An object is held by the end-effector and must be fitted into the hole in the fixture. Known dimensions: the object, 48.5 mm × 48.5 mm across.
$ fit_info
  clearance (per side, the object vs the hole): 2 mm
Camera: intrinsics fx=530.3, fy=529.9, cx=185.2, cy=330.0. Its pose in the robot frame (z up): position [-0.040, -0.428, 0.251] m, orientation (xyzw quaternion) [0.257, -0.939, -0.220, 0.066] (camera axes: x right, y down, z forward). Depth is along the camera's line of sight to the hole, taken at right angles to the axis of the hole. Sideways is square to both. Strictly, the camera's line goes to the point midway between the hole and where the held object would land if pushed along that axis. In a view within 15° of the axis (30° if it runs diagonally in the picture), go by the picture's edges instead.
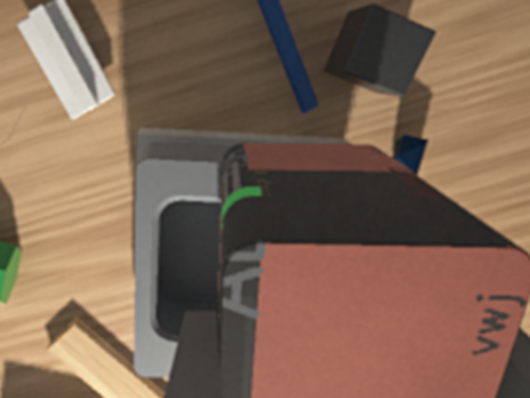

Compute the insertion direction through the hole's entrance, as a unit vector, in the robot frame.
[0.00, 0.00, -1.00]
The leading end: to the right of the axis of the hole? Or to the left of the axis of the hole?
right
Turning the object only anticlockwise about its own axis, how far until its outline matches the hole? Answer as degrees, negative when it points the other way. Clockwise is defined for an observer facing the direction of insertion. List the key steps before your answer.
Across its leading end, its midline runs from [220, 221] to [373, 223]
Matched to the hole, that would run from [220, 217] to [372, 227]
So it's rolled about 3° anticlockwise
Answer: -3
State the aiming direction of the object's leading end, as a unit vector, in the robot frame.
[-0.04, -0.07, -1.00]
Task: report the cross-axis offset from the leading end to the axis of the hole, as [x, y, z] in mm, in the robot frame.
[4.8, 30.4, 0.0]
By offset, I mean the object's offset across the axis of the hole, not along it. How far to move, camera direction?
12.7 mm away from the camera.
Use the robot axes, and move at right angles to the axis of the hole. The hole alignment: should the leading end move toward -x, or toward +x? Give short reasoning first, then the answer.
Move to the right ≈ -28.0 mm, along [-0.55, -0.84, 0.00]
Move away from the viewer ≈ 12.7 mm, along [-0.84, 0.55, 0.00]
x: -28.0 × -0.55 + 12.7 × -0.84 = 4.7 mm
Answer: +x
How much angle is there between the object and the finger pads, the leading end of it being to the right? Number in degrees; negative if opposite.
4
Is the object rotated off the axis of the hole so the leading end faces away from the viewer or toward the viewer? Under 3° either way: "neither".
neither
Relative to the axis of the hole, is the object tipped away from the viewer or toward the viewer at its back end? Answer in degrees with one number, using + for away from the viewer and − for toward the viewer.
0
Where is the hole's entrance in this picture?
[228, 275]
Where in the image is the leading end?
[296, 222]
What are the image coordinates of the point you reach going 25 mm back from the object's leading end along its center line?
[307, 249]
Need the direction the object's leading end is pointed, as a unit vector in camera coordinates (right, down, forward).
[0.06, -0.48, 0.88]
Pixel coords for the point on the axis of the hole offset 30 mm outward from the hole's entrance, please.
[236, 309]
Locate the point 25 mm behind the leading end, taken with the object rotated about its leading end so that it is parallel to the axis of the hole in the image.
[314, 245]
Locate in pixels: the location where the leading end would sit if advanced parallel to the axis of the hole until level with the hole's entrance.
[287, 211]
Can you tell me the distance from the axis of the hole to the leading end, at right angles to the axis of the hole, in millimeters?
30.8 mm
